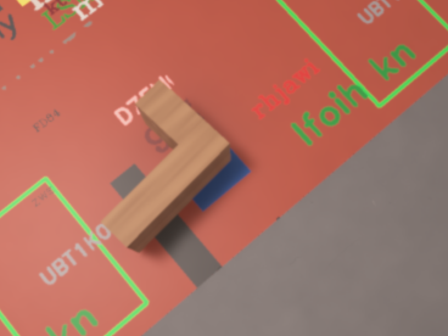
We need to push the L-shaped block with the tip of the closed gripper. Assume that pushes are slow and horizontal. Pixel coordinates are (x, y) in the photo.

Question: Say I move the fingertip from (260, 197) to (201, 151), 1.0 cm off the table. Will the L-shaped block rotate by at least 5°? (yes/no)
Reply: yes
